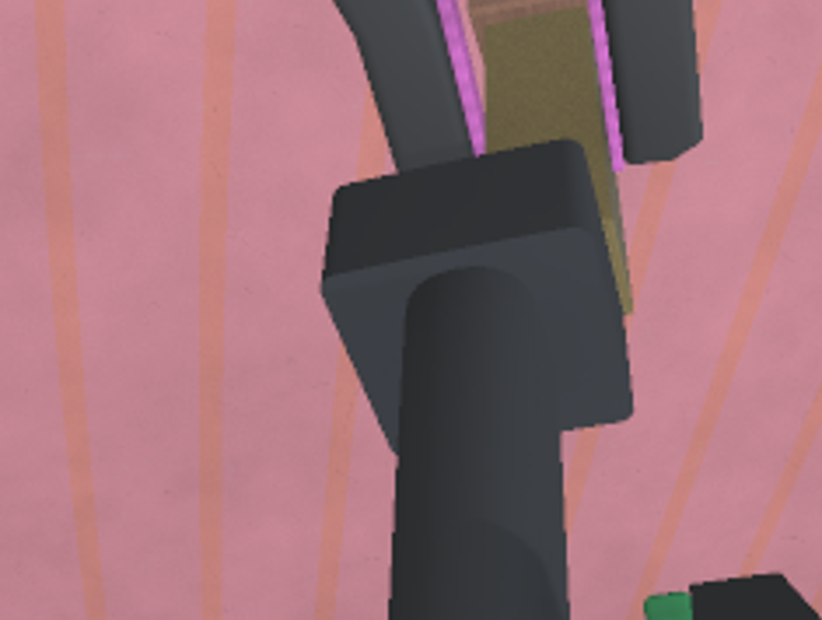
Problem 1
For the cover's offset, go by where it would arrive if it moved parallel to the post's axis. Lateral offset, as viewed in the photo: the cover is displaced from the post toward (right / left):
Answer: Left
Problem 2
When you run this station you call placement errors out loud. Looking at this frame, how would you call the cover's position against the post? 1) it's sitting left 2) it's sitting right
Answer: 1
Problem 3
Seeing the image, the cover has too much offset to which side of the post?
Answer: The left
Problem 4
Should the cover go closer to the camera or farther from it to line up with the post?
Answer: Farther
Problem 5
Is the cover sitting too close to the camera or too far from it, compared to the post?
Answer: Too close
